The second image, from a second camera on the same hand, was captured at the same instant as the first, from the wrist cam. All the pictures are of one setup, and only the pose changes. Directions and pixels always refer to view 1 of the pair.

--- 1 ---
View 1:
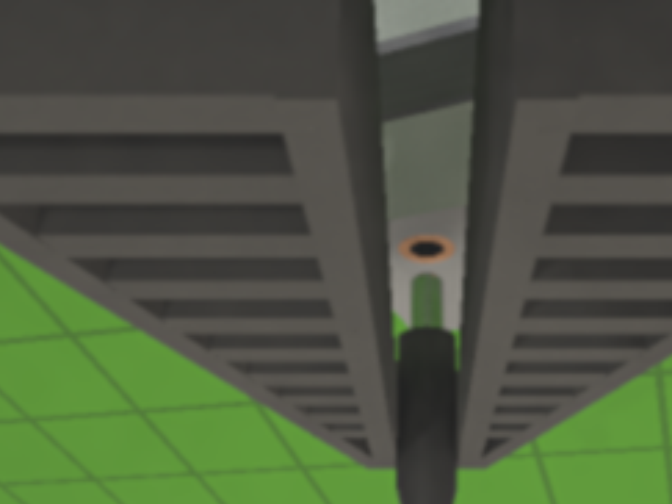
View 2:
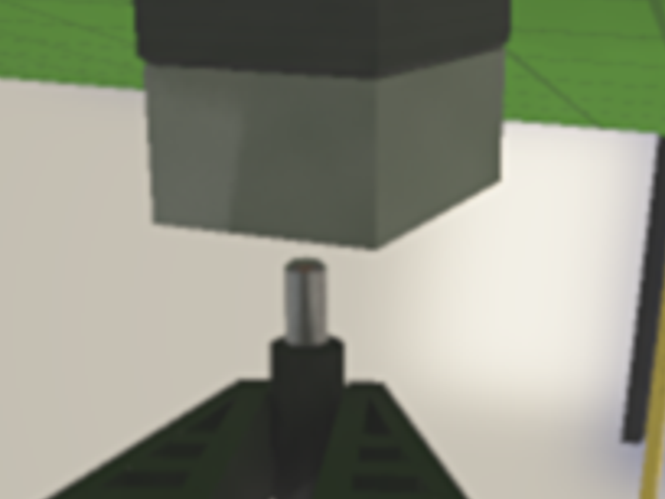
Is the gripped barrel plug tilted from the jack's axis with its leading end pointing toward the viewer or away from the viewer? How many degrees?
0°
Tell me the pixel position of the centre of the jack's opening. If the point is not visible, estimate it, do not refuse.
[426, 249]
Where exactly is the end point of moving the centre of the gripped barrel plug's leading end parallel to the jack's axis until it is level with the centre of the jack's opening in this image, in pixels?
[426, 249]

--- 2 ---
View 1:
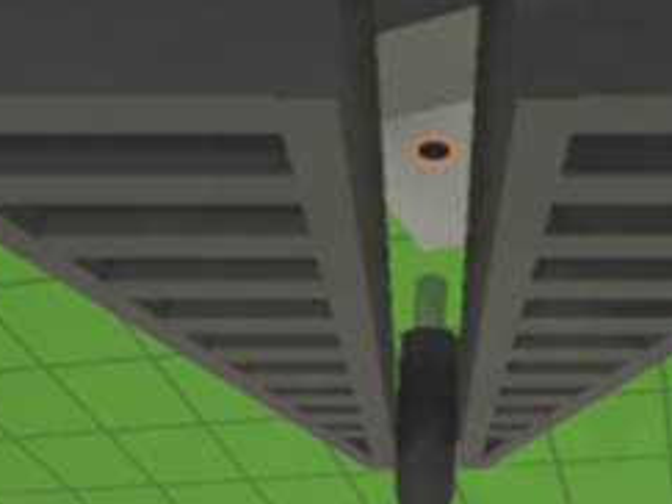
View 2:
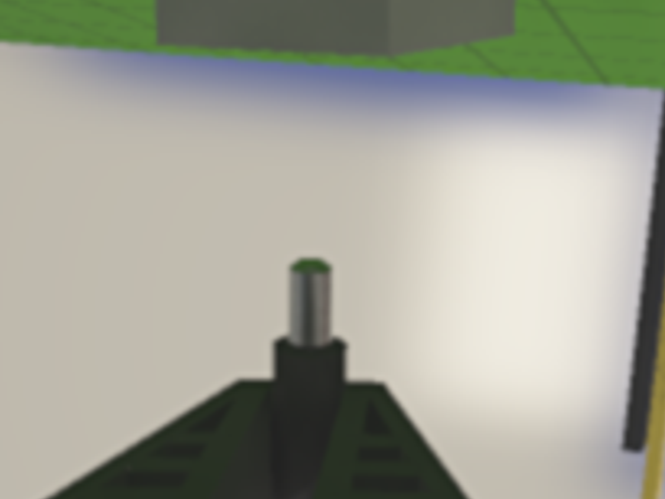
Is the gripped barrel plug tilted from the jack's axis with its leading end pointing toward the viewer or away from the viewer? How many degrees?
toward, 1°
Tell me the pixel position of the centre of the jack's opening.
[434, 150]
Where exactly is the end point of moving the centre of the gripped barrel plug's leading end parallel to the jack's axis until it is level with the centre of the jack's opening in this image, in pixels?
[431, 144]
